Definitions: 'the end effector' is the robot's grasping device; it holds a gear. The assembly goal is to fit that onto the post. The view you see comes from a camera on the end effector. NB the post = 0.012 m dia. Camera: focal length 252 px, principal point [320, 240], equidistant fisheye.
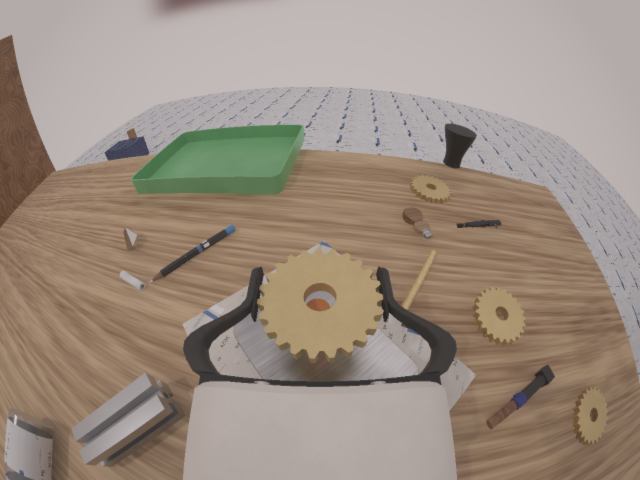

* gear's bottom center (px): [320, 304]
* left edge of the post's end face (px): [304, 309]
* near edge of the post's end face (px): [318, 321]
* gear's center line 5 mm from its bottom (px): [320, 299]
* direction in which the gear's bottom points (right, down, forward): [0.03, 0.68, 0.73]
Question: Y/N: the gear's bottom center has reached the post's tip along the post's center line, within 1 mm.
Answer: yes
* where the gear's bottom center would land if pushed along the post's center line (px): [320, 305]
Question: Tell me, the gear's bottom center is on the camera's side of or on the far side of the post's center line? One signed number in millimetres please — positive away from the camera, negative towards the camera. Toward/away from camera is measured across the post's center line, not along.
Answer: 2
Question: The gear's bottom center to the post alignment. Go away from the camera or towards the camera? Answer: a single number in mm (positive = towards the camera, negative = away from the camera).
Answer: 2
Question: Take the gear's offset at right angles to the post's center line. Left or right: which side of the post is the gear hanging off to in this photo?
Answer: right
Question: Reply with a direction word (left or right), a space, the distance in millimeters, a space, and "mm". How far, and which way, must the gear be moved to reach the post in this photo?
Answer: left 1 mm
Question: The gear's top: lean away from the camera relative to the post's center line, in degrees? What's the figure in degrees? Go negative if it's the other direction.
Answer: -1
